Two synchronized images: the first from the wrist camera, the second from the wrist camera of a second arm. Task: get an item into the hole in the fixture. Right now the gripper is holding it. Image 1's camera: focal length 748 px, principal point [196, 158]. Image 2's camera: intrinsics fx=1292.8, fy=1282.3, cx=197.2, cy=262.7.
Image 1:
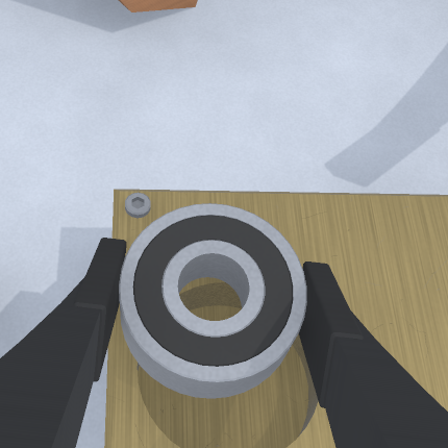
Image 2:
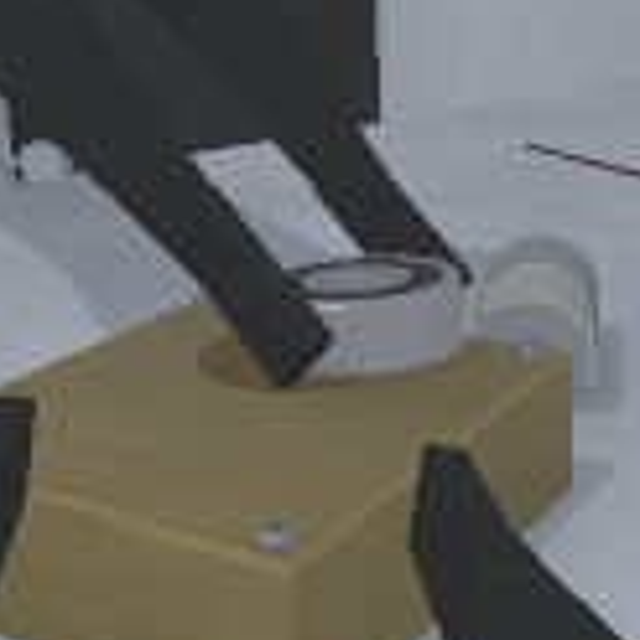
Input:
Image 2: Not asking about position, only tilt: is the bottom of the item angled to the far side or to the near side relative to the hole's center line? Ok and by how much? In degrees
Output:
3° to the near side

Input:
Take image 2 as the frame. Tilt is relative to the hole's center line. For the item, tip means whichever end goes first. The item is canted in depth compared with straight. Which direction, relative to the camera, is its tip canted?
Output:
Toward the camera

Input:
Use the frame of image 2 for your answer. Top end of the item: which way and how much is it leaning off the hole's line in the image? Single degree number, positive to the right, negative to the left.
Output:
-2°

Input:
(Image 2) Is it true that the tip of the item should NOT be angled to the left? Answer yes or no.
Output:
no

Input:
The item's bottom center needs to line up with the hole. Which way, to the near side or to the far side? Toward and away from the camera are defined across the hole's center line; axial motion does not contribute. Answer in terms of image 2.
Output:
Far side

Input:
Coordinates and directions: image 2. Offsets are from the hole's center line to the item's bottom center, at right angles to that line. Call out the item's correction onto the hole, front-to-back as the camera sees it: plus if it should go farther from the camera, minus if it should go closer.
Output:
+2.6 mm

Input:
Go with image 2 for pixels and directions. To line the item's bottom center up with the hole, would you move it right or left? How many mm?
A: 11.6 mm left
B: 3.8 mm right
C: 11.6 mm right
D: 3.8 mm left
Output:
A

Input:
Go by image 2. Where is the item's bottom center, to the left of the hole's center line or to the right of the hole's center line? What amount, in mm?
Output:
11.6 mm right
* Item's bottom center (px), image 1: [208, 308]
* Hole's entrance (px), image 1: [229, 367]
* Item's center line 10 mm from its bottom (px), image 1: [212, 290]
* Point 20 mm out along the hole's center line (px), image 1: [243, 328]
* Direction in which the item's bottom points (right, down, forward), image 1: [-0.07, 0.52, 0.85]
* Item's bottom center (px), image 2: [361, 343]
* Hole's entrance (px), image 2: [296, 355]
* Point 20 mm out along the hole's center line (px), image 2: [291, 248]
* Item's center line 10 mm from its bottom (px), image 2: [356, 289]
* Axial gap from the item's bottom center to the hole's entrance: 2.7 mm
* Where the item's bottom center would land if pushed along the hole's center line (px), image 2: [361, 357]
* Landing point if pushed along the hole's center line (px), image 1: [207, 313]
